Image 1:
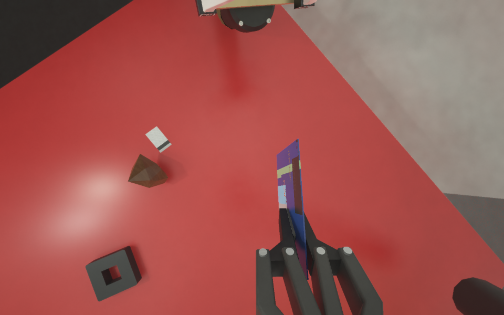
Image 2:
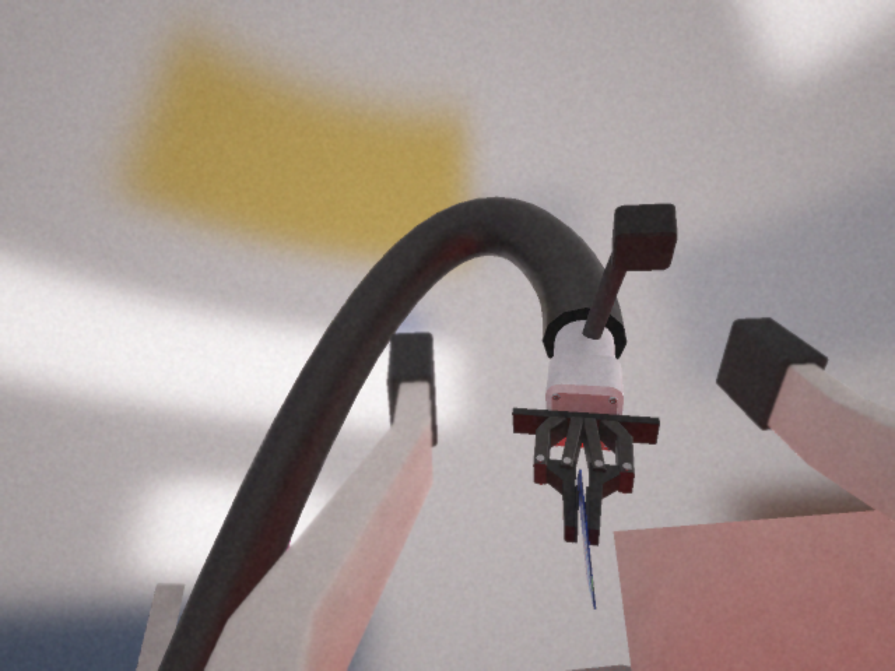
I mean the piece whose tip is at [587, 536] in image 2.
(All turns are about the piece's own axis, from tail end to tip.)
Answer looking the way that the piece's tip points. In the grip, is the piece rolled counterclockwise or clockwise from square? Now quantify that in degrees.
8° clockwise
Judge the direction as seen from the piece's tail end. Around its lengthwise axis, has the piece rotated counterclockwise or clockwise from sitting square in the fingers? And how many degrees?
8° clockwise
